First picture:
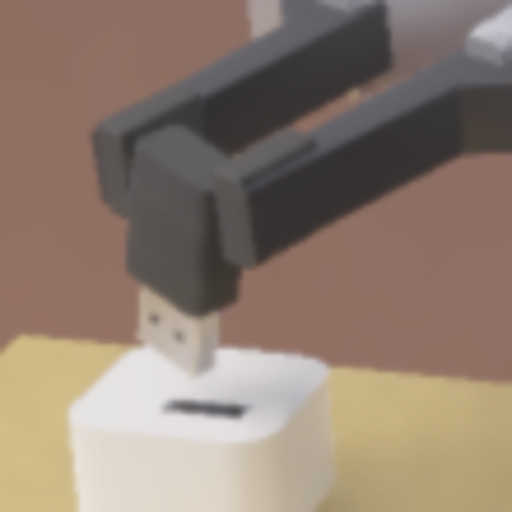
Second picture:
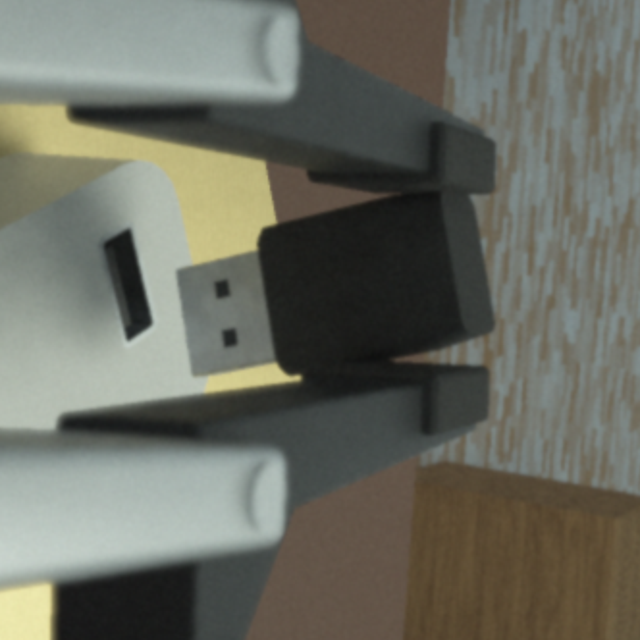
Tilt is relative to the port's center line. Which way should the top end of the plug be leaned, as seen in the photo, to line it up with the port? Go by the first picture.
Left

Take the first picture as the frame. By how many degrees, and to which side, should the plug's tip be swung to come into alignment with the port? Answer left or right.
8 degrees, right

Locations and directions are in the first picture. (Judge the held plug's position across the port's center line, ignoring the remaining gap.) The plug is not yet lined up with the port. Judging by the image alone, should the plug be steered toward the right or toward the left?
Toward the right

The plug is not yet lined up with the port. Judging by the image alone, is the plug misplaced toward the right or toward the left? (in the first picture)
Toward the left

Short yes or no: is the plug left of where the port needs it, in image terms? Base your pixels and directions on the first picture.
Yes

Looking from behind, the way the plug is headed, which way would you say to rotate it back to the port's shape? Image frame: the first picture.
Counterclockwise.

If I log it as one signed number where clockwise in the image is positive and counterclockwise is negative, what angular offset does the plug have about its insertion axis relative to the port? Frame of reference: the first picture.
26°

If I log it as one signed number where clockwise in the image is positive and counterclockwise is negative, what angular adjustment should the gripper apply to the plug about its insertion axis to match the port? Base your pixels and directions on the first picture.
-26°

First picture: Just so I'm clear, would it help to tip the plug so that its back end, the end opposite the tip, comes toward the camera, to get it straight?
No

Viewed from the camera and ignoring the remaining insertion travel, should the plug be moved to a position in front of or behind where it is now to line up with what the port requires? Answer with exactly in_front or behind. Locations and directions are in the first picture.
in_front
